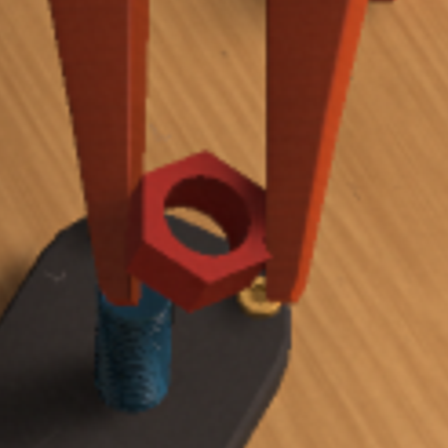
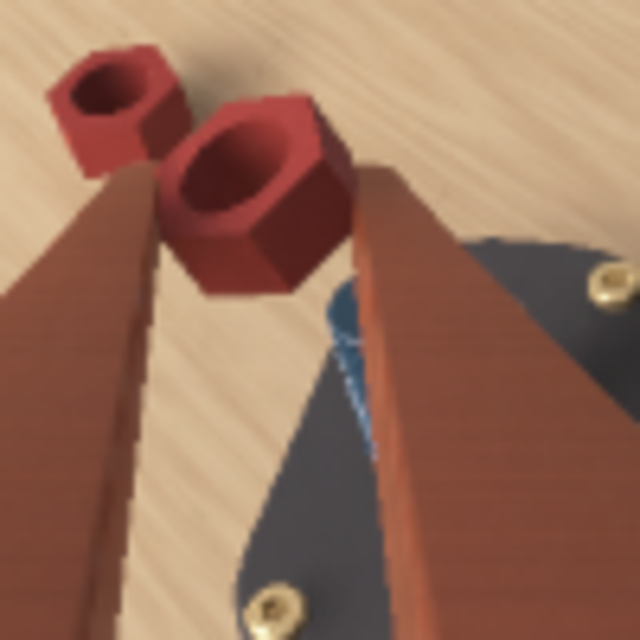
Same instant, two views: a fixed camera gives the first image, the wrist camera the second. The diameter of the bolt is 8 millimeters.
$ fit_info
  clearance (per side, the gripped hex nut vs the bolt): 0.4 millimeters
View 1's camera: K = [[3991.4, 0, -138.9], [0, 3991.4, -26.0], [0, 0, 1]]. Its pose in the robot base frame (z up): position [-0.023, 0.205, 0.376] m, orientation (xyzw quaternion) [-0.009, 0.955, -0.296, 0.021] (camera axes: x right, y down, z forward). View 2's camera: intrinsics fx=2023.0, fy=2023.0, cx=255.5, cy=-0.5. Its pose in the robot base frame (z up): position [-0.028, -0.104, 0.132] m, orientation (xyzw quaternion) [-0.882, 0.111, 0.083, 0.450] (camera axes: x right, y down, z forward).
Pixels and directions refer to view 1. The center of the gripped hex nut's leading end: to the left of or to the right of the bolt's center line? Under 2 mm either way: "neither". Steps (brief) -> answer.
Lower end at (186, 247), bolt at (135, 287)
Gap along the axis ≈ 9.1 mm
Pushed straight on, it lands at (183, 293)
Its miss has a component of 48.5 px right
Scale that way ≈ 9.96 px/mm
Offset = 48.5 / 9.96 = 4.9 mm
=> right

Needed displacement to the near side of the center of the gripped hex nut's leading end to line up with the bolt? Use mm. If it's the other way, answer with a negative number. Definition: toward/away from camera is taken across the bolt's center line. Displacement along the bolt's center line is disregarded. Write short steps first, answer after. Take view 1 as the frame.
View 1: lower end at (186, 247), bolt at (135, 287)
View 2: lower end at (282, 227), bolt at (376, 303)
Let g be the gap along the axis, d the offset away from view 1's camera, and s the offset to the right in view 1
s ≈ 4.9 mm
In view 1 it looks 4.2 mm out along the axis: 0.5 g + 0.87 d - 0.01 s = 4.2
In view 2 it looks 7.0 mm out along the axis: 0.71 g - 0.7 d + 0.07 s = 7.0
Solving: g = 9.1 mm, d = -0.3 mm
=> -0.3

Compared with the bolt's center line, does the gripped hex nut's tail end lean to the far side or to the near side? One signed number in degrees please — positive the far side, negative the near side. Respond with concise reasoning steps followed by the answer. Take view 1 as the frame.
Lower end at (186, 247)
10 mm back along its center line: (216, 200)
If it were straight, that would be at (190, 195)
The difference has a component of 1.7 px to the near side
At about 8.84 px/mm, that's 1.7 / 8.84 = 0.2 mm
Its tail end leans asin(0.2 / 10) = 1° that way, so its lower end points to the far side
=> -1

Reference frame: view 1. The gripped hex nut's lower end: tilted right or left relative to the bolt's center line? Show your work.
Lower end at (186, 247)
10 mm back along its center line: (216, 200)
If it were straight, that would be at (190, 195)
The difference has a component of 26.7 px right
At about 10.38 px/mm, that's 26.7 / 10.38 = 2.6 mm
Its tail end leans asin(2.6 / 10) = 15° that way, so its lower end points left
=> left

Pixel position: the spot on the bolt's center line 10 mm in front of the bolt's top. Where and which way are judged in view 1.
(137, 237)

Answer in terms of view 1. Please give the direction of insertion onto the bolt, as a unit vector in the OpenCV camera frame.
[0.03, 0.57, 0.82]

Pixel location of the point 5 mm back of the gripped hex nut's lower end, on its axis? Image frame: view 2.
(247, 181)

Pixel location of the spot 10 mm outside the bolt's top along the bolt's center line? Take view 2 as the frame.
(346, 205)

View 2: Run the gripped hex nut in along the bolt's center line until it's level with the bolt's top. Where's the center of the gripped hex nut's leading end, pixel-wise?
(311, 314)
